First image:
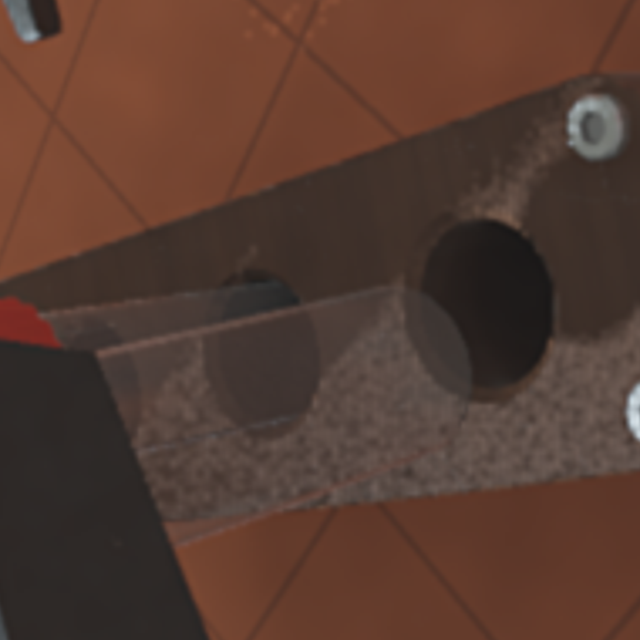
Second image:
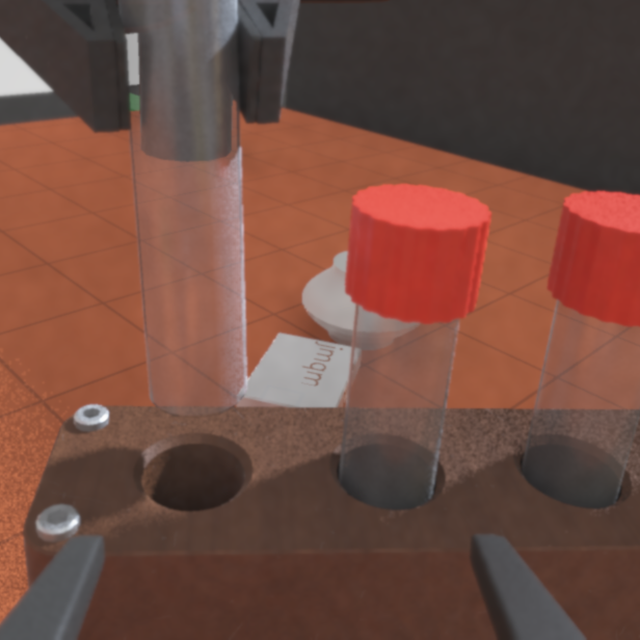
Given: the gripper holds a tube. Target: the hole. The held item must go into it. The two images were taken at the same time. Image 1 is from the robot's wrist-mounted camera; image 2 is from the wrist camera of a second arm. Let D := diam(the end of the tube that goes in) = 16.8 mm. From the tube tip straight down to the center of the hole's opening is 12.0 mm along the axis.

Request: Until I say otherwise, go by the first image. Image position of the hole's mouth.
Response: (477, 304)
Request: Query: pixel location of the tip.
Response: (406, 370)
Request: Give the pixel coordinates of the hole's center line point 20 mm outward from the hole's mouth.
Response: (344, 330)
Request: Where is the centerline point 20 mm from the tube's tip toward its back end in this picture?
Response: (267, 412)
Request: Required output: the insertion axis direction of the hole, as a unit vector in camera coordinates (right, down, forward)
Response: [0.84, -0.07, 0.54]
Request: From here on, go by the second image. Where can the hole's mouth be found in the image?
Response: (193, 469)
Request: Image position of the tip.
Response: (198, 393)
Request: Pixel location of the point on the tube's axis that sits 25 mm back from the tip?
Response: (191, 258)
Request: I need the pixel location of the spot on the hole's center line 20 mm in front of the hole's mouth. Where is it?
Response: (194, 369)
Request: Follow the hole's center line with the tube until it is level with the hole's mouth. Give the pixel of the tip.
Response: (198, 450)
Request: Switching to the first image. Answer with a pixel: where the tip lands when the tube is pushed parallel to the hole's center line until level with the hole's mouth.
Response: (482, 352)
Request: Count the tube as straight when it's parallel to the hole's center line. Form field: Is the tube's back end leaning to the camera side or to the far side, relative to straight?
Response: The back end leans 3.3° to the camera side.
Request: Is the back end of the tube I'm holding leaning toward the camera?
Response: Yes.
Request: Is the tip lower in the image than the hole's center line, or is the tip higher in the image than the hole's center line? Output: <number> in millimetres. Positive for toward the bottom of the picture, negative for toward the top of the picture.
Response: +4.9
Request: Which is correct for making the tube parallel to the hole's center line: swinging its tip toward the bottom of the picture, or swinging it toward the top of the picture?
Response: down
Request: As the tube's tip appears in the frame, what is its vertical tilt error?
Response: Tip tilted up
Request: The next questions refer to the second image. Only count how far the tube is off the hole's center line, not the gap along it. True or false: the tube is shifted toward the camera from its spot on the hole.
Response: False
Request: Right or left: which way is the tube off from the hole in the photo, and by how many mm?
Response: Right, 0.7 mm
